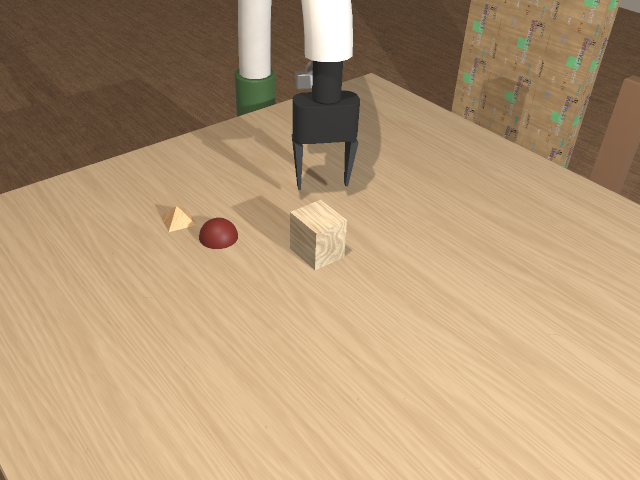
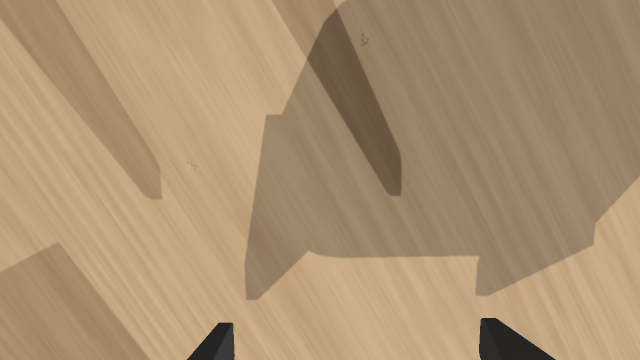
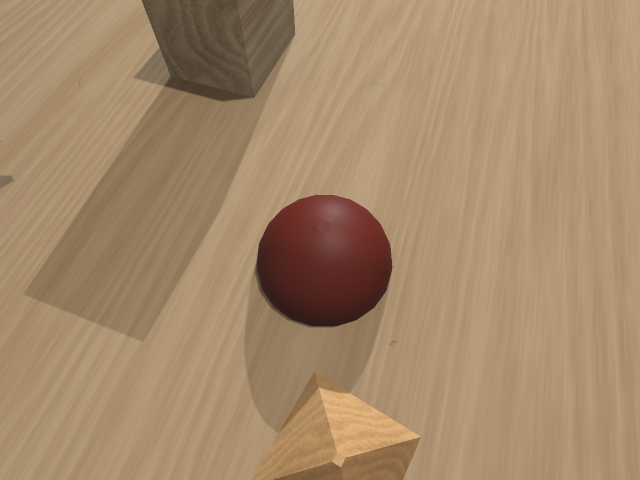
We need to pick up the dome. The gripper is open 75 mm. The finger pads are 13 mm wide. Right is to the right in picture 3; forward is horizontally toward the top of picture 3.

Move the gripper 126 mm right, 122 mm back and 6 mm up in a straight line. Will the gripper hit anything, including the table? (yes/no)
no
